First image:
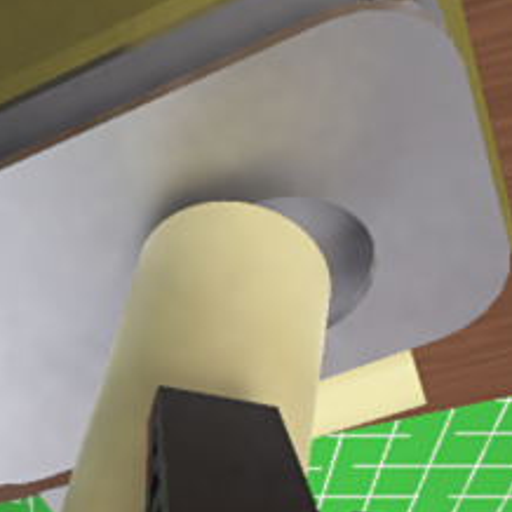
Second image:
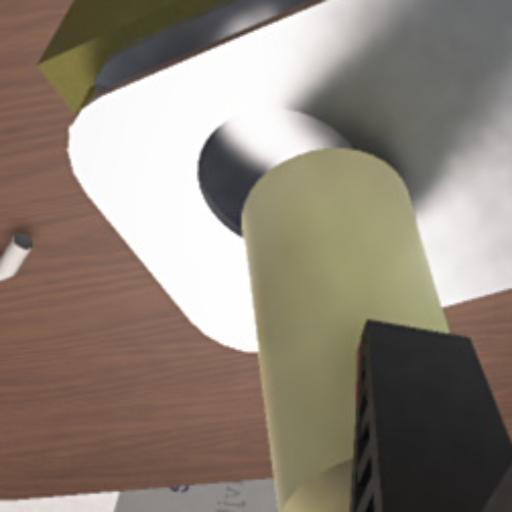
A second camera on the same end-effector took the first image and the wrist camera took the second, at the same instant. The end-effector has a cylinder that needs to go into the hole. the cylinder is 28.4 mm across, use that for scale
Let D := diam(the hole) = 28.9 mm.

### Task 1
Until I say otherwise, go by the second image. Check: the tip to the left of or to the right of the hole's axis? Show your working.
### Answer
Tip at (327, 219), hole at (282, 185)
Gap along the axis ≈ 4.8 mm
Pushed straight in, it lands at (330, 201)
Its miss has a component of 50.2 px to the right
Scale that way ≈ 5.95 px/mm
Offset = 50.2 / 5.95 = 8.4 mm
Answer: right
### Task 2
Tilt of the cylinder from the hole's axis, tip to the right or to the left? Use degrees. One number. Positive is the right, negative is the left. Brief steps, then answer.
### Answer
Tip at (327, 219)
20 mm back along its center line: (345, 305)
If it were straight, that would be at (313, 302)
The difference has a component of 32.1 px to the right
At about 6.5 px/mm, that's 32.1 / 6.5 = 4.9 mm
Its back end leans asin(4.9 / 20) = 14° that way, so its tip points to the left
Answer: -14
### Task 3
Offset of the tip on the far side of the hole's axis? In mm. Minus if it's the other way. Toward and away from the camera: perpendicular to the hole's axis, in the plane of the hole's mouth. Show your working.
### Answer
The second image: tip at (327, 219), hole at (282, 185)
The first image: tip at (232, 285), hole at (281, 275)
Let g be the gap along the axis, d the offset away from the second image's camera, and s the offset to the right in the second image
s ≈ 8.4 mm
In the second image it looks 3.5 mm out along the axis: 0.61 g + 0.79 d - 0.03 s = 3.5
In the first image it looks -0.2 mm out along the axis: 0.67 g - 0.67 d - 0.32 s = -0.2
Solving: g = 4.8 mm, d = 1.1 mm
Answer: 1.1
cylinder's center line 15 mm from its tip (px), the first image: (217, 353)
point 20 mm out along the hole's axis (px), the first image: (299, 371)
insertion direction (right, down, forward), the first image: [-0.07, -0.81, 0.59]
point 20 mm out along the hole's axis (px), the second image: (264, 264)
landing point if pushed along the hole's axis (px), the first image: (229, 263)
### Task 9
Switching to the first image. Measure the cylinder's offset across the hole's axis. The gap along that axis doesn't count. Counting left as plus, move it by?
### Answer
-7.3 mm
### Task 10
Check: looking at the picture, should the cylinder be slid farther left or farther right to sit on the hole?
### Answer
Farther right
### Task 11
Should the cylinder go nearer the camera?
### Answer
No
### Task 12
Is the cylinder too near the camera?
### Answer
Yes
